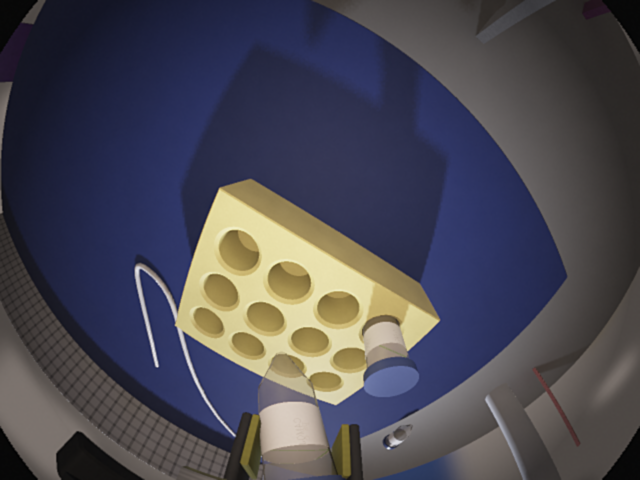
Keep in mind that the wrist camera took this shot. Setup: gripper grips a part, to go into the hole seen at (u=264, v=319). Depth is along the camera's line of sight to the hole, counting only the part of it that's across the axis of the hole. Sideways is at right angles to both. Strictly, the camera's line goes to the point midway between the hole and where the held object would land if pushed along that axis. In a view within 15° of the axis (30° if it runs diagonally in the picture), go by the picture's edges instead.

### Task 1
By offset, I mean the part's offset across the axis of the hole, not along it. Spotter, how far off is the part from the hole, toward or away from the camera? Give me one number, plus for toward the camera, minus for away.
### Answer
+10.6 mm

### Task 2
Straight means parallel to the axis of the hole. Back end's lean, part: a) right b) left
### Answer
a

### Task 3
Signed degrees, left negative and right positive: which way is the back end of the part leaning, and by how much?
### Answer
+15°

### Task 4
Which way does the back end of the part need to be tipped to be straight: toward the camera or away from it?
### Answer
The back end needs to be tipped away from the camera.

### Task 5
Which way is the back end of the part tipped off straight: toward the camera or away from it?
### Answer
The back end is tipped toward the camera.

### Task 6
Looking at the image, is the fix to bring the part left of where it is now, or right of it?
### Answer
The fix is to bring it left.
